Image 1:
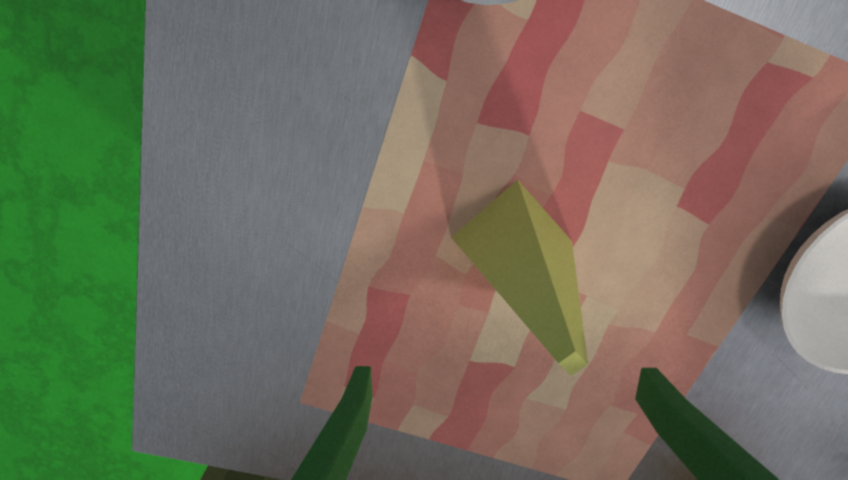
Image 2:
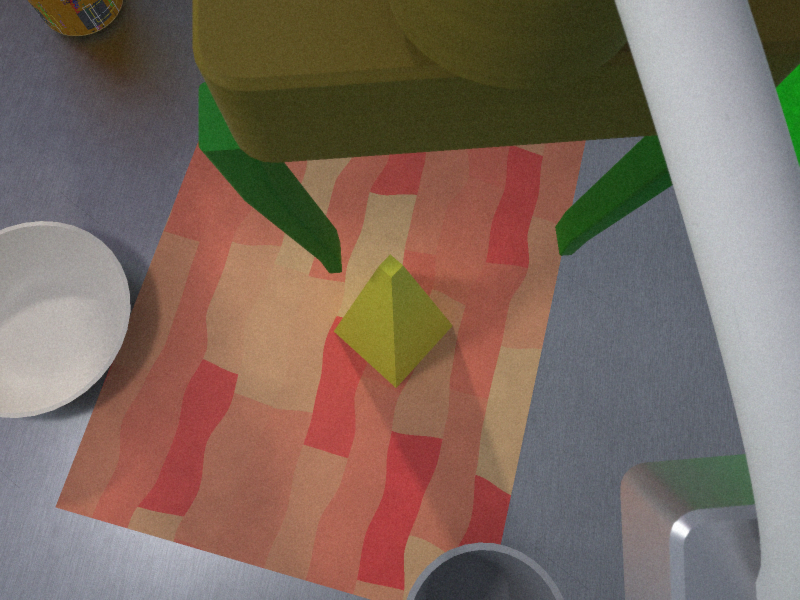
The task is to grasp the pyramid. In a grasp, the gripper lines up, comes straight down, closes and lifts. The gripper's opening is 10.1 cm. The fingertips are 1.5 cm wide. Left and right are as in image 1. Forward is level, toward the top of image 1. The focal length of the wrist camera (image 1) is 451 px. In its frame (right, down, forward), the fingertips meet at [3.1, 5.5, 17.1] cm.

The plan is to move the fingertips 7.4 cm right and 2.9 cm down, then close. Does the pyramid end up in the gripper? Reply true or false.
false

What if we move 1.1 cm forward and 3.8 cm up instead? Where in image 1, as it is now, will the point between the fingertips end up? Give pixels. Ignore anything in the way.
[527, 436]

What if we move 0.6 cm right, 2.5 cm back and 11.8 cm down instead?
[482, 297]

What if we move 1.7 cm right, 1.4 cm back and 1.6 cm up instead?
[556, 446]

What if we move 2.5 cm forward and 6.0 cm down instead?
[488, 261]

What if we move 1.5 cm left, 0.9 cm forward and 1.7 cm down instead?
[462, 337]

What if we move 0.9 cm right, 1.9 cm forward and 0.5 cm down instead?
[529, 332]

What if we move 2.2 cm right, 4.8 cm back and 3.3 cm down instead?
[533, 421]

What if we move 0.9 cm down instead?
[501, 369]
